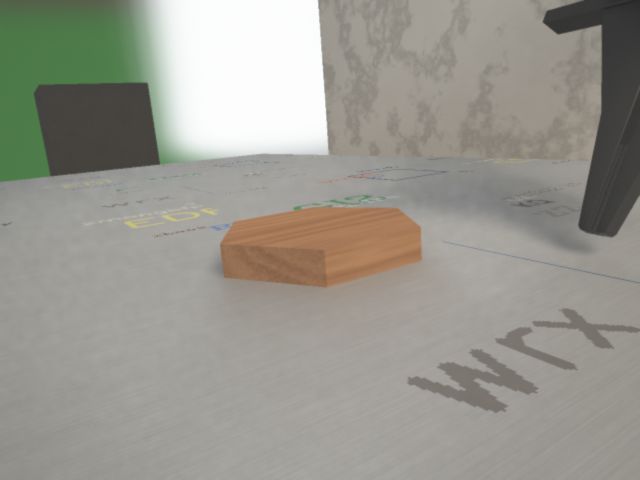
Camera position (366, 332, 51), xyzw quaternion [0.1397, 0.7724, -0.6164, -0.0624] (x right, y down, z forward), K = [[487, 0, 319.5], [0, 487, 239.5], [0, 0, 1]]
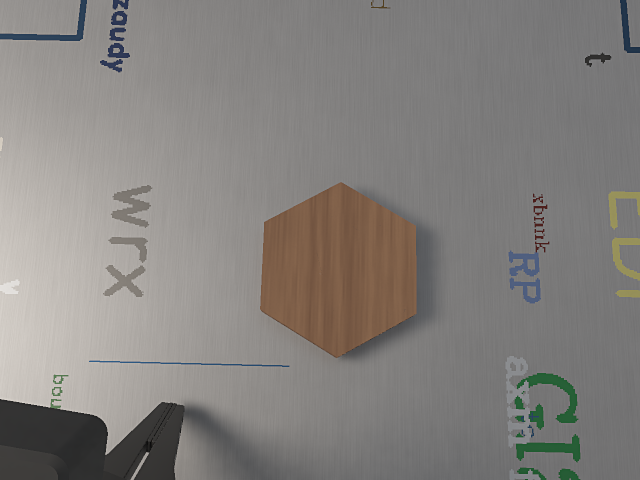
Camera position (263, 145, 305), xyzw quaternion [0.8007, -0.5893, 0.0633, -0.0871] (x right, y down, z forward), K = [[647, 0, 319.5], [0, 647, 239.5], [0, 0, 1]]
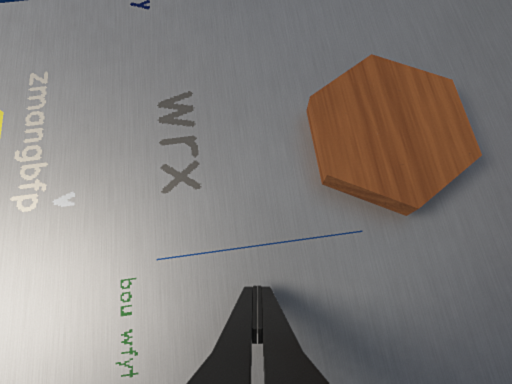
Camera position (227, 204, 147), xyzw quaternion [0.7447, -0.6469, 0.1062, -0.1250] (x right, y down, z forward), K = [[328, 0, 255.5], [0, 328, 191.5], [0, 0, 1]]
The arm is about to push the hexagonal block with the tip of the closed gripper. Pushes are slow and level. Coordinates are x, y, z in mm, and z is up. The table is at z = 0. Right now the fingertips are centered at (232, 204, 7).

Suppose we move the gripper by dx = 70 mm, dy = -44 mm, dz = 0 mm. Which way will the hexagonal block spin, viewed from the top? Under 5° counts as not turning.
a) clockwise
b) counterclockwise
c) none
c

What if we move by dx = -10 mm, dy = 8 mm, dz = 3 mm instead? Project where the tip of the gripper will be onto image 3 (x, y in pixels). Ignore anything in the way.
(233, 315)
